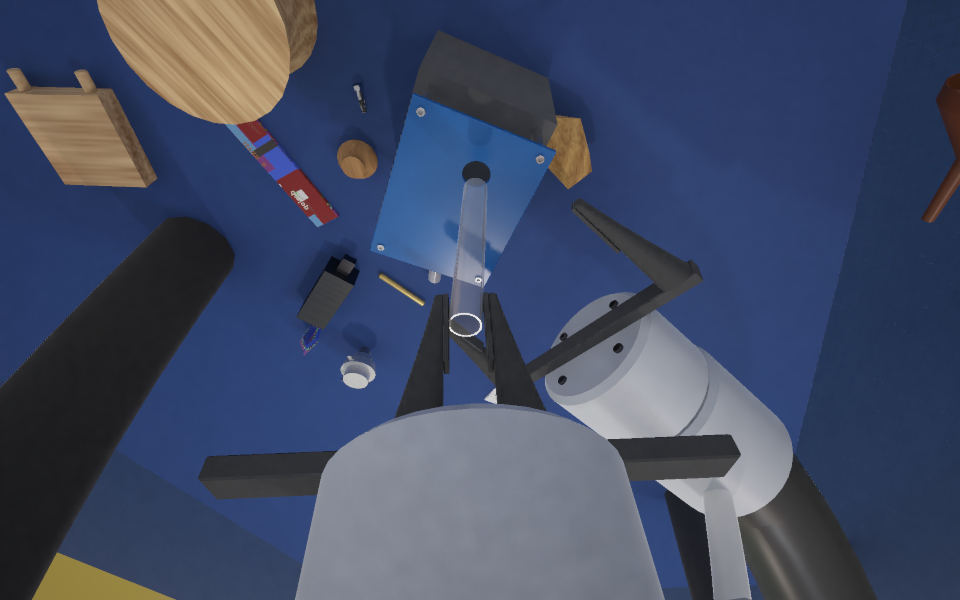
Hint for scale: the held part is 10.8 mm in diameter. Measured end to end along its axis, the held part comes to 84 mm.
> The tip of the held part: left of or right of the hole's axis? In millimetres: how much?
right, 0.4 mm
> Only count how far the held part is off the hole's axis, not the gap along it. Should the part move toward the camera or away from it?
away
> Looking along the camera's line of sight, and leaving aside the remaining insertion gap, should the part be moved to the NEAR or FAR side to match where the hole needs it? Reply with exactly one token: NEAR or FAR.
FAR
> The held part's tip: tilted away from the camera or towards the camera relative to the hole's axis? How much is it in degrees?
towards, 0.6°
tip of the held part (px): (475, 188)
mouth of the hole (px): (476, 174)
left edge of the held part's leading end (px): (463, 187)
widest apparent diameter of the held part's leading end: 24 px
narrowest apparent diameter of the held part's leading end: 21 px
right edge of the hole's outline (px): (490, 176)
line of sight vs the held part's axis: 29.7°
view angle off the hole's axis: 27.4°
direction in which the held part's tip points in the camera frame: [0.04, -0.68, 0.73]
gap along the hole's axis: 17.3 mm
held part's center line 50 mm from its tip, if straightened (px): (468, 256)
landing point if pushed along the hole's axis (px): (477, 170)
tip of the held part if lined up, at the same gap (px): (474, 192)
